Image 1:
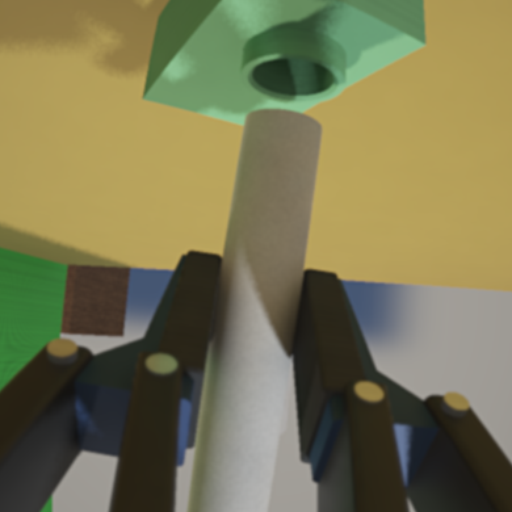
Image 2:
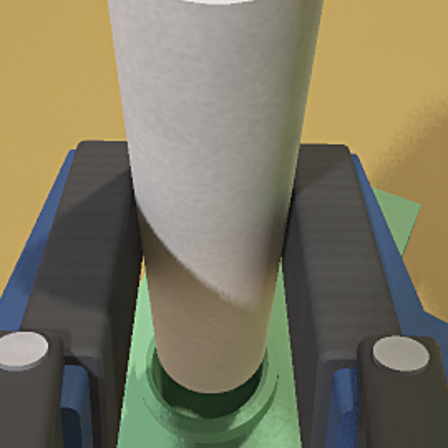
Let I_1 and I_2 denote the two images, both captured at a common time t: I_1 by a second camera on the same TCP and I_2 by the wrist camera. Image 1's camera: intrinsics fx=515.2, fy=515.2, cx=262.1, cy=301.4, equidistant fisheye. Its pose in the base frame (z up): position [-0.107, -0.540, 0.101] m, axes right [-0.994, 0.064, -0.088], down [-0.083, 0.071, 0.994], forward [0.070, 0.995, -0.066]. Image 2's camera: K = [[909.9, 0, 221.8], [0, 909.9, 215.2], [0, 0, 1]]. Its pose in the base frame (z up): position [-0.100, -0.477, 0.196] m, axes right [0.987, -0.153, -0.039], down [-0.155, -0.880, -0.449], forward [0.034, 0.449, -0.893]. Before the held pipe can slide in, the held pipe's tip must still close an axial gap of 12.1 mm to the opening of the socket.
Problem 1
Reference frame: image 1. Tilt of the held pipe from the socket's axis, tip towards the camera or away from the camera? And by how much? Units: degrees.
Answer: 1° towards
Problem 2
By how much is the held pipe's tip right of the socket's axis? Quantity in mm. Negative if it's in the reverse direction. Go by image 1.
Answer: -1.3
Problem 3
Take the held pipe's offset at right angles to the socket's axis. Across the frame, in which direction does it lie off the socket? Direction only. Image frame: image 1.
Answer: left
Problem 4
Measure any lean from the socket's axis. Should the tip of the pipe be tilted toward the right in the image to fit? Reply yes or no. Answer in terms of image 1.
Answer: no
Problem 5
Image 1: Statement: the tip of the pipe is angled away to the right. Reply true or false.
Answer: true
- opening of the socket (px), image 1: (292, 81)
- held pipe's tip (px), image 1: (283, 124)
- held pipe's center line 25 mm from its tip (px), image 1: (268, 227)
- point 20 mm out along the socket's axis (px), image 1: (286, 156)
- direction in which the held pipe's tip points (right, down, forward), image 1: [0.14, -0.99, 0.04]
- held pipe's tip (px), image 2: (210, 339)
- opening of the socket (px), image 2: (206, 362)
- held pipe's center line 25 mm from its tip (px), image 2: (211, 277)
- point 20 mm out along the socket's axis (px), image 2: (200, 323)
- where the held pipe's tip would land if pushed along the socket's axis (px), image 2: (214, 361)
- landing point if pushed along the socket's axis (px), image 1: (287, 80)
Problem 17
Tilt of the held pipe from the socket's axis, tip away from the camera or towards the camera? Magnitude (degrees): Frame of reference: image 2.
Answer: 1° towards
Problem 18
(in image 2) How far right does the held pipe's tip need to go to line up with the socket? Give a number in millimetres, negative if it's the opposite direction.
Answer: -1.3
